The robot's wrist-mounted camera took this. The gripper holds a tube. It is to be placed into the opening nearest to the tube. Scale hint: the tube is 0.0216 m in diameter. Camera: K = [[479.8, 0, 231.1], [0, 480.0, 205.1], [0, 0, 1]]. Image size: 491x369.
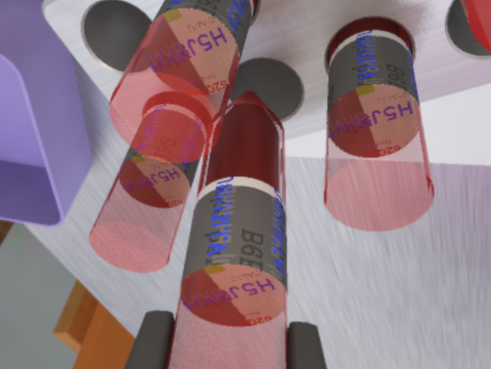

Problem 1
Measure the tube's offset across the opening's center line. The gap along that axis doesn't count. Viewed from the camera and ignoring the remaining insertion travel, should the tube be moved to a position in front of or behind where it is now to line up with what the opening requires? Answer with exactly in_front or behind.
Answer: in_front
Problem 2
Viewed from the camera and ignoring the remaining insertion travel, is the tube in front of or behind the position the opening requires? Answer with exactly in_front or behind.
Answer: behind
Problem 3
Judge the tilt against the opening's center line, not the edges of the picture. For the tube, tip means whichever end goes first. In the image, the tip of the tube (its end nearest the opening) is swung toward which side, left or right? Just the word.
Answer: left
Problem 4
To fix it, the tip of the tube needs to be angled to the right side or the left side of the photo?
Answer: It needs to be angled to the right side.
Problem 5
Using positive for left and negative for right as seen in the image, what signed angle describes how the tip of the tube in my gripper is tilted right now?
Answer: 5°
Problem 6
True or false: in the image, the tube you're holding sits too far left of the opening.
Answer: True
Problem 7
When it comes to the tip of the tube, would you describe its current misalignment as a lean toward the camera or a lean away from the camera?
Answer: Away
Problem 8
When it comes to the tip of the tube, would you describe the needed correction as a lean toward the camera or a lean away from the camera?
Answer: Toward
